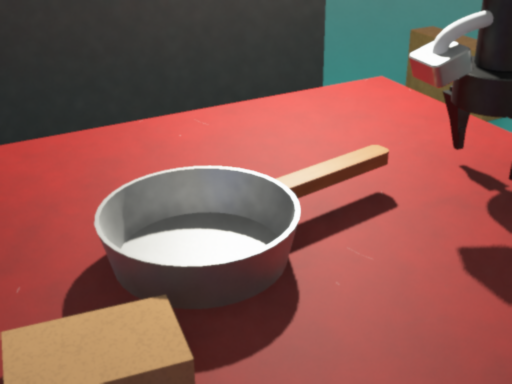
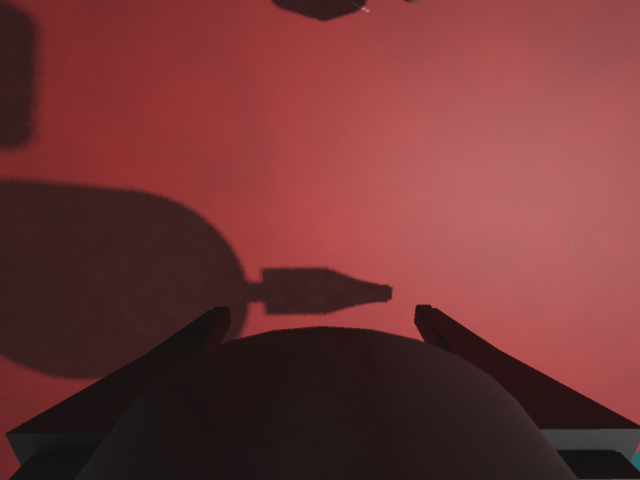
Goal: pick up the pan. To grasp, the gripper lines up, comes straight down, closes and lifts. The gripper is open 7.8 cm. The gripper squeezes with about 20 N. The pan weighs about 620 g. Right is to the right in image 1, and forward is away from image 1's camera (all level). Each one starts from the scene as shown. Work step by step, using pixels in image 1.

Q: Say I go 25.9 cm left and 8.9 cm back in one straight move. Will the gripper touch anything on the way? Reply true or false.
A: Path of the gripper's tip: [484, 163] to [231, 207]
Height above the table: 1.7 cm to 1.7 cm
After 22.9 cm, a finger hits the pan at [293, 194].
Answer: true

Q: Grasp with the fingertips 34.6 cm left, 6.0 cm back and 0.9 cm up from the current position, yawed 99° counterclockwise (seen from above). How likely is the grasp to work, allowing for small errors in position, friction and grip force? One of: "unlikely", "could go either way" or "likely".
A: Open fingertips: [101, 197] and [177, 176]
Their height above the table: 2.5 cm
Way in: clear.
Between the pads: nothing. They close 1.8 cm to the side of it.
Answer: unlikely
